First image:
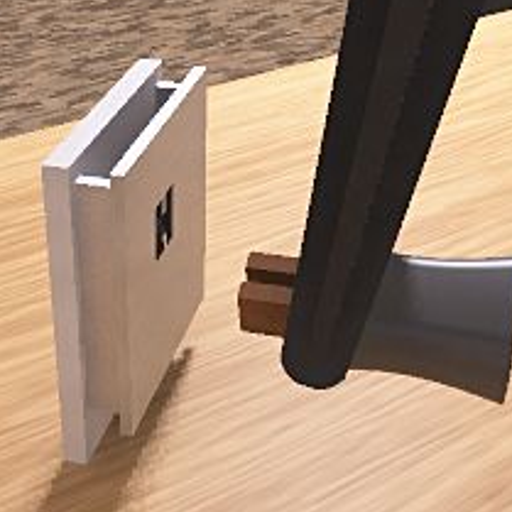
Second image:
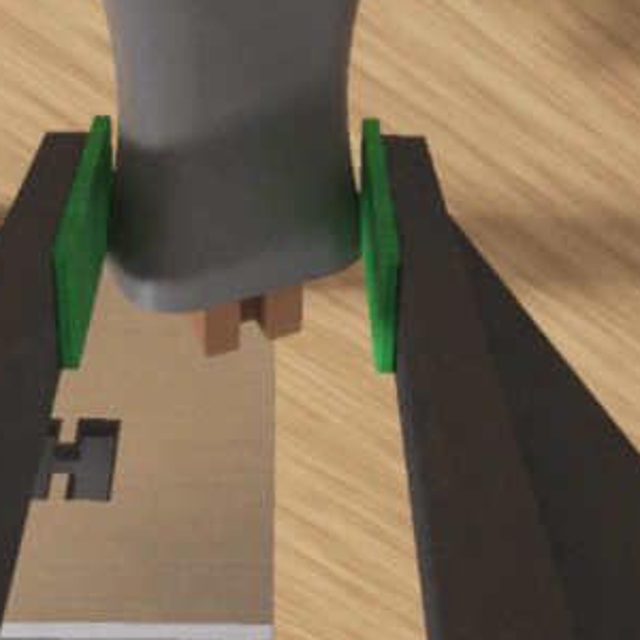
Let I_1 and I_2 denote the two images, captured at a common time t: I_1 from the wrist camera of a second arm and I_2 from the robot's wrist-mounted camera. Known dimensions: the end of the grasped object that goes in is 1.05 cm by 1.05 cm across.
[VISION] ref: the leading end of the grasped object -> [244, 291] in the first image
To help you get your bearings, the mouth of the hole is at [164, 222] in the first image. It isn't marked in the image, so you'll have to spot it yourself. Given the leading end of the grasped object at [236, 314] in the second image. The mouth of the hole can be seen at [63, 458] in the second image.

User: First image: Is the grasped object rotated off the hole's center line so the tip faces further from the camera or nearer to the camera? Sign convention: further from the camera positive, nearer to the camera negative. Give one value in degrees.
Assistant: 0
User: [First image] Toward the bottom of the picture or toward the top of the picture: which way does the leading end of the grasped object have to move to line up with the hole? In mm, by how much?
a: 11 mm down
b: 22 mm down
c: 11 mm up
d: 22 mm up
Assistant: c
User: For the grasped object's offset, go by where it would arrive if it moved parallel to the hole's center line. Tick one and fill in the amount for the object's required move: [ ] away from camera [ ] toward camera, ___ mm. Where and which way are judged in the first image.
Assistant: Away from camera, 16 mm
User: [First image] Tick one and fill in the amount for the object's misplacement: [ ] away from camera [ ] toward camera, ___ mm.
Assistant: Toward camera, 16 mm
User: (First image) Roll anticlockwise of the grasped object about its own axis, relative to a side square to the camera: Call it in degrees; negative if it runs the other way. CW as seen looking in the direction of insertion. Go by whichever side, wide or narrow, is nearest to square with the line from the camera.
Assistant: -36
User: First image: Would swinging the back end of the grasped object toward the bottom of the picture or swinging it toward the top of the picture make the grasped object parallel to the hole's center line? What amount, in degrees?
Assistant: 0 degrees
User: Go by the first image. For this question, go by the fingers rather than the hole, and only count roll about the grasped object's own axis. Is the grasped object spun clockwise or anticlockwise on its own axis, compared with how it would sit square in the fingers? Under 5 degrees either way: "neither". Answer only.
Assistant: anticlockwise
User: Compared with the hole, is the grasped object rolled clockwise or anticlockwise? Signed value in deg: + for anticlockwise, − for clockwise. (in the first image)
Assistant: 22
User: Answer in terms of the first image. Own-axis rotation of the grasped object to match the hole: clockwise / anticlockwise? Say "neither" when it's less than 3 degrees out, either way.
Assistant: clockwise
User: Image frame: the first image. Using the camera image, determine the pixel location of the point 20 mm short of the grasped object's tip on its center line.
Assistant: [354, 307]
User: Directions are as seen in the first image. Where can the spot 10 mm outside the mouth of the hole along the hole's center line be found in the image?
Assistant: [213, 229]
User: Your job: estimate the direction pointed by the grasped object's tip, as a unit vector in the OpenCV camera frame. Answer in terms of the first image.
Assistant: [-0.97, -0.14, 0.21]
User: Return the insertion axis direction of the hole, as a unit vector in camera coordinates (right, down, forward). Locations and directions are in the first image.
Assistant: [-0.97, -0.15, 0.21]
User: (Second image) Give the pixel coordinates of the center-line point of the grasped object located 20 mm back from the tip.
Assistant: [233, 159]
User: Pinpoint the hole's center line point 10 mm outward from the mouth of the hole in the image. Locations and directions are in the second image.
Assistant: [56, 395]
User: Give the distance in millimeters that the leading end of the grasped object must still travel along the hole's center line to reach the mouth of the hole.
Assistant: 21 mm
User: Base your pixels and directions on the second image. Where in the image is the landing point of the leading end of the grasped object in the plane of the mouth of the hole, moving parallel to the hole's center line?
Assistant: [237, 452]
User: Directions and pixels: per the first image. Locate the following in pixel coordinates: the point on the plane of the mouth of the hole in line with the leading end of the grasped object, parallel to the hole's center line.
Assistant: [134, 275]
